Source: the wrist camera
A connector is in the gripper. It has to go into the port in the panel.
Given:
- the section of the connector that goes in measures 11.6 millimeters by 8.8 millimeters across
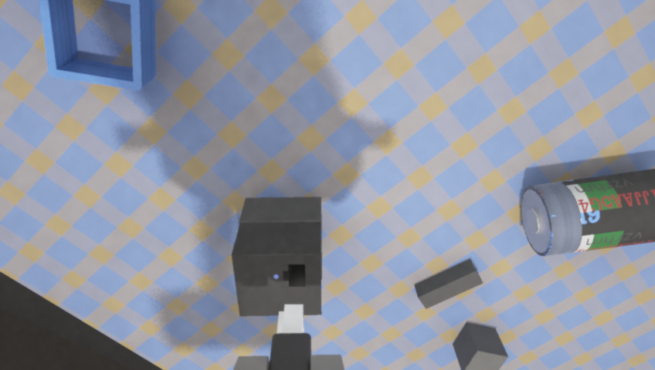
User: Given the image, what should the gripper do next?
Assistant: It's lined up and straight, so push it straight in.
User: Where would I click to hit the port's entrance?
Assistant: [296, 275]
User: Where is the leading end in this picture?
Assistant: [294, 315]
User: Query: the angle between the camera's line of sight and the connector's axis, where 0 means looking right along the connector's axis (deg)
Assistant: 46 degrees
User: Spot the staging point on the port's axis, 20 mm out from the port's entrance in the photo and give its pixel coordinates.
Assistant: [294, 311]
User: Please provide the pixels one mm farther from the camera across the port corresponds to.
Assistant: 1.9
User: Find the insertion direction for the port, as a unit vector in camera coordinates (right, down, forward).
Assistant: [-0.02, -0.49, 0.87]
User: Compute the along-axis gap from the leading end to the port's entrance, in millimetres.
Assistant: 22.0 mm
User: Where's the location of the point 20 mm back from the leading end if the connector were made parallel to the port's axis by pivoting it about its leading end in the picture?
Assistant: [291, 361]
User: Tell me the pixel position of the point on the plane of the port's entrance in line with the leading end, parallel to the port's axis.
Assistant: [296, 275]
